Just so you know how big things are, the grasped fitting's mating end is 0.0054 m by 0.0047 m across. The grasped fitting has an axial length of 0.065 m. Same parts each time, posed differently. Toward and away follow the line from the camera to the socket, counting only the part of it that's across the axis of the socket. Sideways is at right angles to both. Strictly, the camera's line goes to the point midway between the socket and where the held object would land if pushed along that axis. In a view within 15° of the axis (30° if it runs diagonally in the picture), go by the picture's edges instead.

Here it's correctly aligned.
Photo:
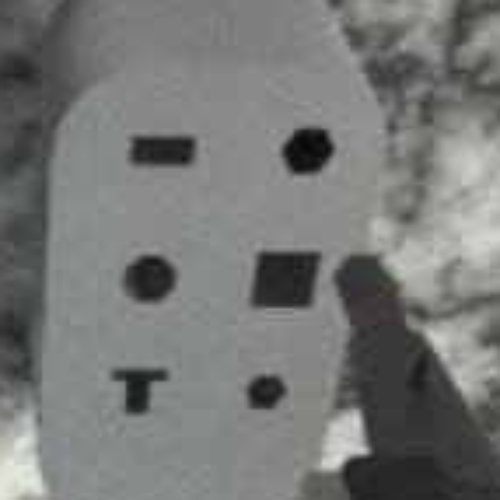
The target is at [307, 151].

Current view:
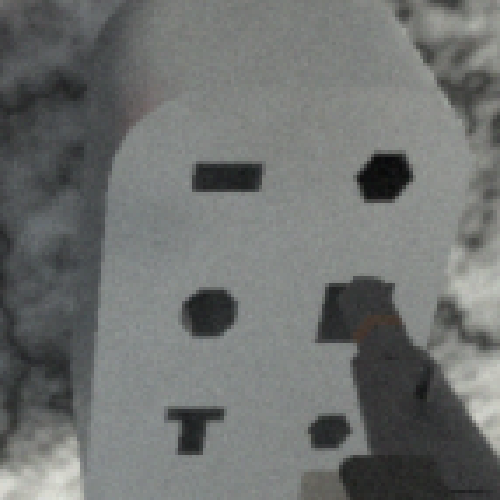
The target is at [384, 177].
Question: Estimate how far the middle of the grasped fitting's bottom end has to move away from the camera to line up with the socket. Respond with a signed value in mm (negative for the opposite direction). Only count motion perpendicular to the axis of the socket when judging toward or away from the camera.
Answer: -2.5
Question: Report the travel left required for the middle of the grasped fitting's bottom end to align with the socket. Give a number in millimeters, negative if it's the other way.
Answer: -6.5
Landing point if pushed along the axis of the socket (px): [334, 225]
